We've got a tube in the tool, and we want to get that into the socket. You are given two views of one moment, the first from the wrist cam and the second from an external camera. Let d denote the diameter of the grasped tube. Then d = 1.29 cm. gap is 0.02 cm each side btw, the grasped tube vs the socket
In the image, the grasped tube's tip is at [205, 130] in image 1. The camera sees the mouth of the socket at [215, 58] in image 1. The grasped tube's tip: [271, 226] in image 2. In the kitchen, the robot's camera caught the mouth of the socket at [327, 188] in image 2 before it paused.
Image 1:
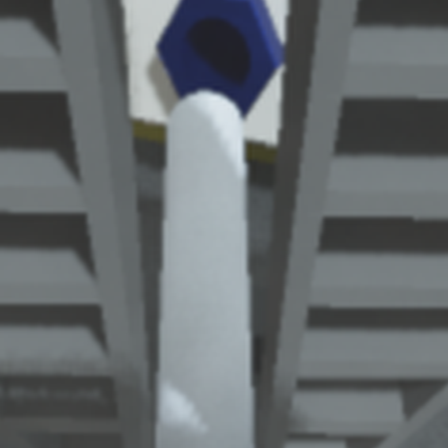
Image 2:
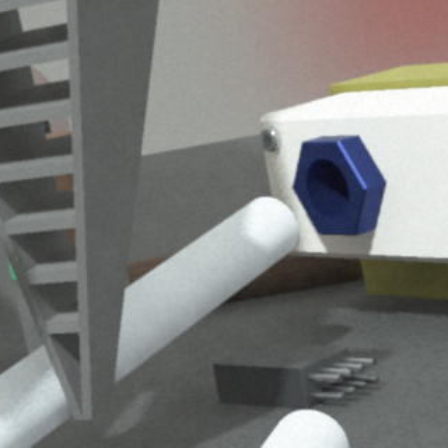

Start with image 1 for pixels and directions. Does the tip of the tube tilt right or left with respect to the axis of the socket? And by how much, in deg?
16° left
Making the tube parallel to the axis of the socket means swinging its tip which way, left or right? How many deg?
16° right
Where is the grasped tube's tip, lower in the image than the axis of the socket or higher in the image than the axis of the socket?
lower
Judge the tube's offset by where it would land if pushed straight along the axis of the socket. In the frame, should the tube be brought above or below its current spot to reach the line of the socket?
Above
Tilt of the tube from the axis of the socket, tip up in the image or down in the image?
up
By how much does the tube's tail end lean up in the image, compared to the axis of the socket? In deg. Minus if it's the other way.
-9
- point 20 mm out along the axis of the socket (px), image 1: [183, 104]
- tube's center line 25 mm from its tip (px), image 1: [205, 226]
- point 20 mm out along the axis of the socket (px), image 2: [258, 209]
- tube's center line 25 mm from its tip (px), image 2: [208, 271]
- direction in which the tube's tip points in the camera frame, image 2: [0.57, -0.27, 0.77]
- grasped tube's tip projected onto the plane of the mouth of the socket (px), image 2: [343, 203]
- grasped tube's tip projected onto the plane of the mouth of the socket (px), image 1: [236, 81]
